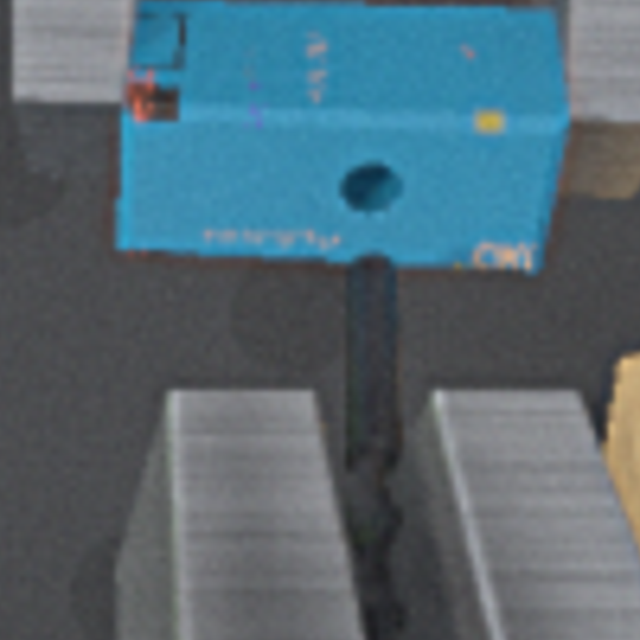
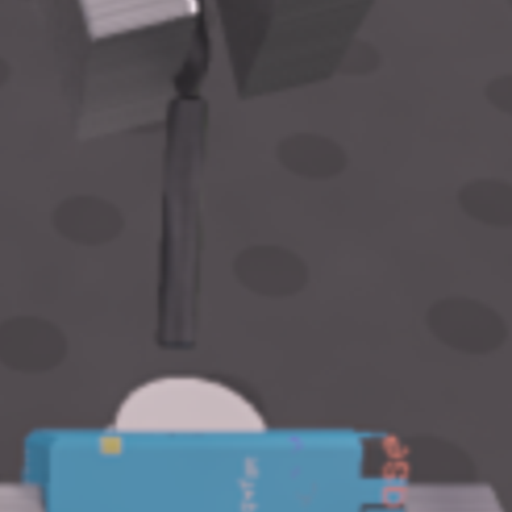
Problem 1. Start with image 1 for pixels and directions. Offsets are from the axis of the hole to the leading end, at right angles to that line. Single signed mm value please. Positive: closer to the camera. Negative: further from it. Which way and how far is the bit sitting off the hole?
-2

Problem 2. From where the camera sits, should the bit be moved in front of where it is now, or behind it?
in front

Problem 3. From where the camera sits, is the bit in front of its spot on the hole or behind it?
behind
